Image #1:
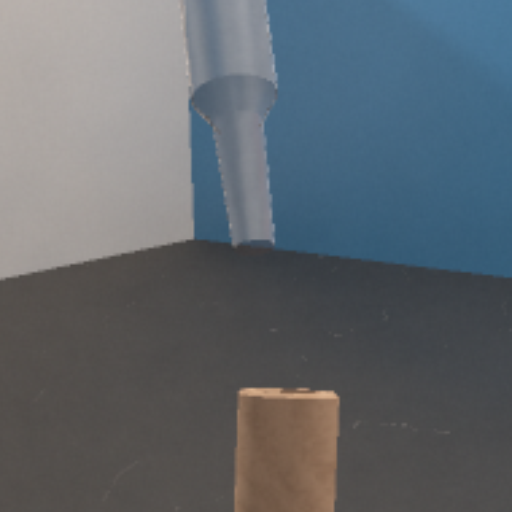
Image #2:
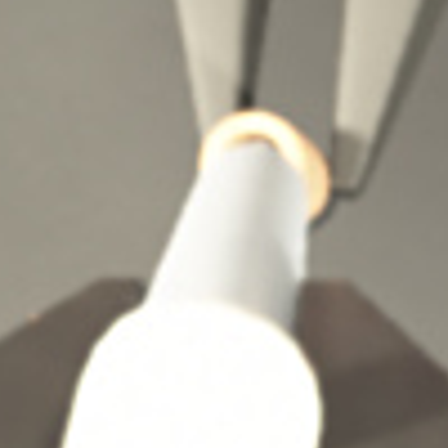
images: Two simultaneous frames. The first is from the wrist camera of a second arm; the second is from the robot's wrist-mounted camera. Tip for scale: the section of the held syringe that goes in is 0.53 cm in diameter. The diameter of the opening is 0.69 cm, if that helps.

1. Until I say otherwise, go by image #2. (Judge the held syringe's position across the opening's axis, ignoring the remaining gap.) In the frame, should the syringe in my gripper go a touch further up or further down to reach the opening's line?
up
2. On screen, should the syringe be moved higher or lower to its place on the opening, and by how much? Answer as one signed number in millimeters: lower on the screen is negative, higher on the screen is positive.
+2.1 mm
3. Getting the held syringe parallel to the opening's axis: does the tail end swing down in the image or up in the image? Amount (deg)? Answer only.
up, 17 degrees
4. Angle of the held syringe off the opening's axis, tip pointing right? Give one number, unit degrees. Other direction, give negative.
-9
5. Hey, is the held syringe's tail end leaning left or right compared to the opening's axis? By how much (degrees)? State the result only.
right, 9 degrees
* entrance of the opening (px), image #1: [289, 391]
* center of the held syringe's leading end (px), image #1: [254, 247]
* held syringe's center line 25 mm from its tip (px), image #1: [226, 29]
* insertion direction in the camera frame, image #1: [-0.04, 1.00, 0.09]
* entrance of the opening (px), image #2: [251, 163]
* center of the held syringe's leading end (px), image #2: [260, 164]
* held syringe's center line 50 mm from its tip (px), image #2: [228, 294]
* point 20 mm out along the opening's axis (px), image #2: [202, 134]
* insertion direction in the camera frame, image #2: [0.14, 0.15, 0.98]
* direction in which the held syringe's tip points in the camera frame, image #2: [-0.03, -0.15, 0.99]
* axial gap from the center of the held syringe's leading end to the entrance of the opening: 14.5 mm
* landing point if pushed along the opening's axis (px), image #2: [291, 183]
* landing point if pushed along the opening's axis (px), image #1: [249, 388]
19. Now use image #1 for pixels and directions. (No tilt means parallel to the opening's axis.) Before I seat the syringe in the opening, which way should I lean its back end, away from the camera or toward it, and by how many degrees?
Toward the camera, by 18 degrees.
